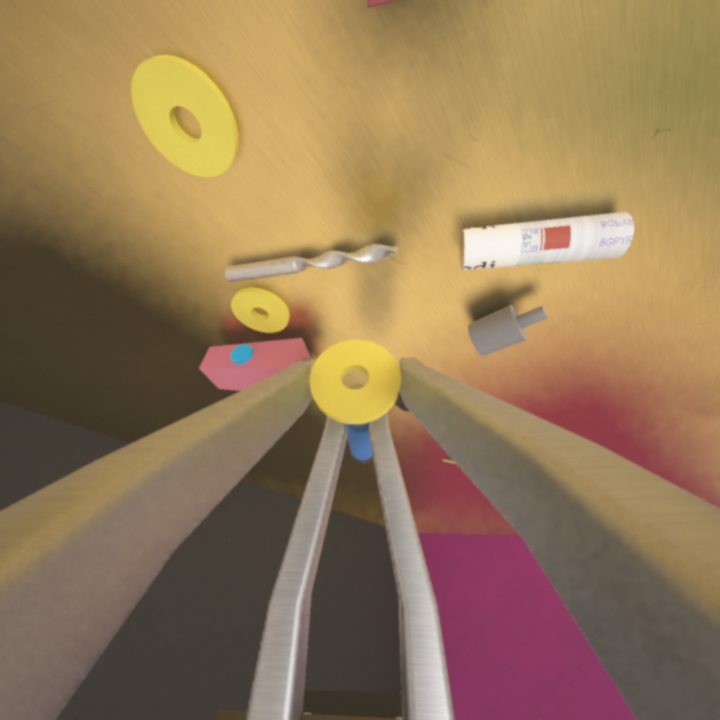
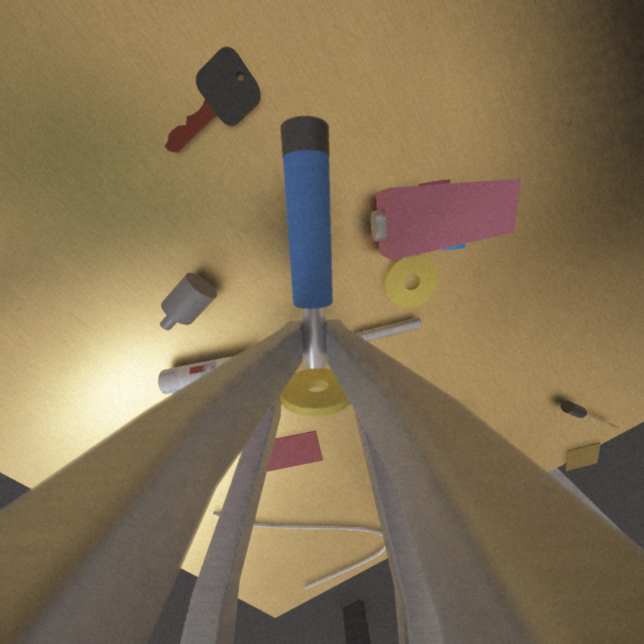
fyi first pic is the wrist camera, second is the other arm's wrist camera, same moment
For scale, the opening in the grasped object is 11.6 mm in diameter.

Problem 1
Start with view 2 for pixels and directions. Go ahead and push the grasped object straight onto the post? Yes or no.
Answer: Yes. It's lined up and straight, so push it straight on.
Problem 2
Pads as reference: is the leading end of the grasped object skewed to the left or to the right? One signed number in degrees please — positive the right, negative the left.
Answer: 0
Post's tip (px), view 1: [356, 393]
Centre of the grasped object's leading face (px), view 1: [355, 381]
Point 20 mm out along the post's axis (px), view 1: [354, 372]
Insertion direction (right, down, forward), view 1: [0.04, 0.52, 0.85]
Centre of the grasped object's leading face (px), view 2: [316, 385]
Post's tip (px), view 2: [315, 363]
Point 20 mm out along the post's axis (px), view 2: [317, 399]
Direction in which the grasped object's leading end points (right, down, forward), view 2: [-0.04, -0.95, -0.30]
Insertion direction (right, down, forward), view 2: [-0.04, -0.96, -0.29]
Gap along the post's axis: 11.9 mm
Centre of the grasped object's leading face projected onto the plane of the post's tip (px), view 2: [315, 363]
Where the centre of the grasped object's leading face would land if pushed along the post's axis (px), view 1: [356, 393]
